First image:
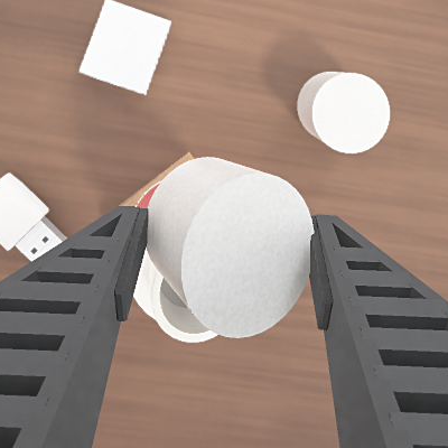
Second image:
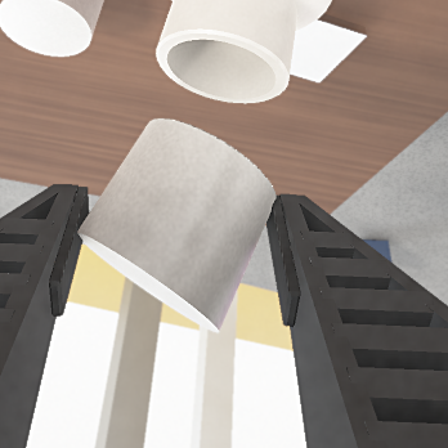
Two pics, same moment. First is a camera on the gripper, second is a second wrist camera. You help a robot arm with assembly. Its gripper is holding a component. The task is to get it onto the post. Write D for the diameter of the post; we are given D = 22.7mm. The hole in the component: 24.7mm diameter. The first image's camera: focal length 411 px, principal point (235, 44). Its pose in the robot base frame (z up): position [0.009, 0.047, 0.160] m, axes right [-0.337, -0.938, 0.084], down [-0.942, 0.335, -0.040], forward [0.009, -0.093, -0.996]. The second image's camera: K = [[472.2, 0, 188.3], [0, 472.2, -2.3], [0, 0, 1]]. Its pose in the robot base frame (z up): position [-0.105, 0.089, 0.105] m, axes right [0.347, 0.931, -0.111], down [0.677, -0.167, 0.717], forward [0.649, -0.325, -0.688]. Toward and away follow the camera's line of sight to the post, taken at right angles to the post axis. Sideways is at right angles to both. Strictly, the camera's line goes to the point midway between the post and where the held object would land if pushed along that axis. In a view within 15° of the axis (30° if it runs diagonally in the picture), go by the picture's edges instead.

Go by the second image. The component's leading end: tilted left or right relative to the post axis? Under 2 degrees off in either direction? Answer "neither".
Right
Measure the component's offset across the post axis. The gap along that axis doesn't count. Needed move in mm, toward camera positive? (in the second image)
19 mm
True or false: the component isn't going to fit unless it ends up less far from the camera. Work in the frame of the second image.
True
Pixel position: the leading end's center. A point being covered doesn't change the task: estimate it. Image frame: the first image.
(203, 219)
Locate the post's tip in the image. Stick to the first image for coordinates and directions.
(198, 291)
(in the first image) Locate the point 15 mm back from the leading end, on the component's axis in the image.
(234, 239)
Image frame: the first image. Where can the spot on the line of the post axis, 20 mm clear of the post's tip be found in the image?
(212, 336)
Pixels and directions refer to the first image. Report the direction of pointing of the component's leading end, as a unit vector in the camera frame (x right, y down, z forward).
[-0.47, 0.11, 0.88]
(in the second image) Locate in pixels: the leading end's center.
(209, 162)
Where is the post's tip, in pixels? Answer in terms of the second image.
(220, 71)
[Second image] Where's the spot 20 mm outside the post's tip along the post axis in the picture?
(191, 191)
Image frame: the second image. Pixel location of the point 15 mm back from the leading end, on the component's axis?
(167, 239)
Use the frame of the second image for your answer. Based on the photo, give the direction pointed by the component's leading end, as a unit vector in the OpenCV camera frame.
[0.49, -0.68, 0.54]
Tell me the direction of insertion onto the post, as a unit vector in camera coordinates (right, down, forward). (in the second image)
[0.24, -0.77, 0.59]
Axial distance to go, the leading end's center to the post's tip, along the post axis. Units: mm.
9 mm
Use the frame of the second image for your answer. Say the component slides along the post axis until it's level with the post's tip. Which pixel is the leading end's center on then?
(219, 118)
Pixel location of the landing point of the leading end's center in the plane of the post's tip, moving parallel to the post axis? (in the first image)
(198, 209)
